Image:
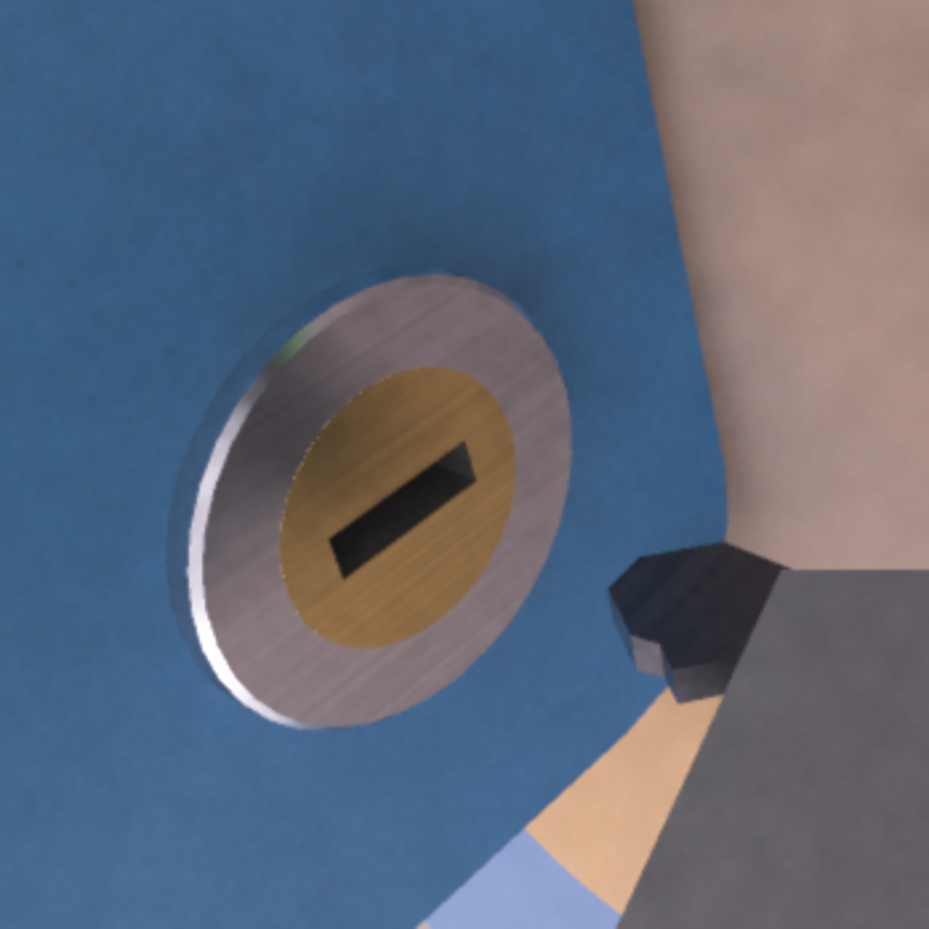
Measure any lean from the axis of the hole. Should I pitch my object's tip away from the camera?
Yes.
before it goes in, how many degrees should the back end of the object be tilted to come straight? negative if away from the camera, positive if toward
+7°
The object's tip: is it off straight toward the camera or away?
Toward, by 7°.
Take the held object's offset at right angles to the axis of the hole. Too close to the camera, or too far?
Too far.
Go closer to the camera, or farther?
Closer.
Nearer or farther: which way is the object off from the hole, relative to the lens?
Farther
